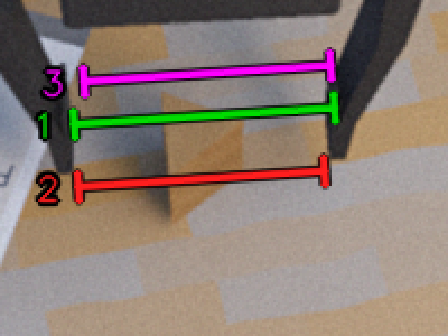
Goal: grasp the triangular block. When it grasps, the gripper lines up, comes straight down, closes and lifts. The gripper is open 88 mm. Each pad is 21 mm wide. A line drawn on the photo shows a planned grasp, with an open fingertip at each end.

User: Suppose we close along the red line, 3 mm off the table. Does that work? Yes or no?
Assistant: Yes
